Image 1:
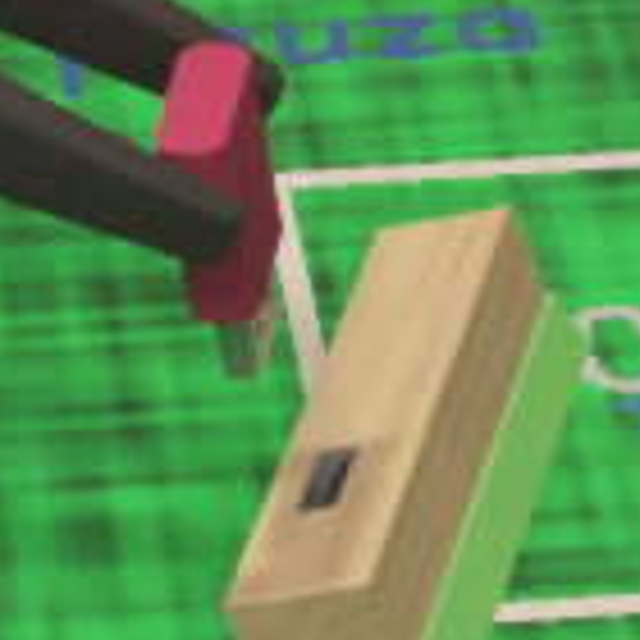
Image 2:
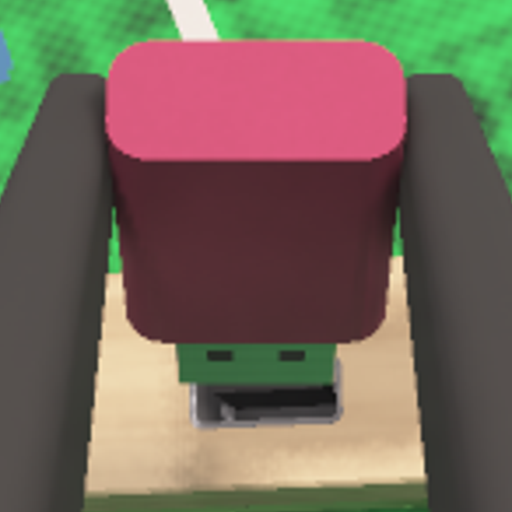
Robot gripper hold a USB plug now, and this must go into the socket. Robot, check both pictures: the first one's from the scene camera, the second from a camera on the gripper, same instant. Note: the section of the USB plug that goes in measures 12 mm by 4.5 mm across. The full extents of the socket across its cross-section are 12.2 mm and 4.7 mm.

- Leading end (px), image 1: (253, 345)
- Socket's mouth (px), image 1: (328, 479)
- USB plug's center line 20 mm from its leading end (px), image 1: (227, 223)
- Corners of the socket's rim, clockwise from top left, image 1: (322, 453), (357, 447), (334, 505), (298, 511)
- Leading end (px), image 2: (256, 358)
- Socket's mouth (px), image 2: (265, 391)
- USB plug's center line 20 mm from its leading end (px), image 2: (256, 241)
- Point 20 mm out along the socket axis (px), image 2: (222, 356)
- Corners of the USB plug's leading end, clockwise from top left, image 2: (178, 330), (333, 330), (334, 386), (177, 386)
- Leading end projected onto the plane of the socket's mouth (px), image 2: (300, 397)
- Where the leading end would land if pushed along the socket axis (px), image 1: (317, 494)
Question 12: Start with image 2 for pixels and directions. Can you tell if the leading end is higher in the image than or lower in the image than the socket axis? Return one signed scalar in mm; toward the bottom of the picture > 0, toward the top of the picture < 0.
+0.6
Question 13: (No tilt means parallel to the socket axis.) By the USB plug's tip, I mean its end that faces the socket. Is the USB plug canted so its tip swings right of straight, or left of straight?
Left
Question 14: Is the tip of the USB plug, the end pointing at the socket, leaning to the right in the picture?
No
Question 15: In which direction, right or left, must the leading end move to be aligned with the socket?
Left
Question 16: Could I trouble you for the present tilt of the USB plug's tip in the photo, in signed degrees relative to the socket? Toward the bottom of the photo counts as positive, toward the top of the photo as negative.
+14.8°
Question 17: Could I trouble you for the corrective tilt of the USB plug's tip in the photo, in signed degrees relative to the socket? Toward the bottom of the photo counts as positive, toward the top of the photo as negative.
-14.8°
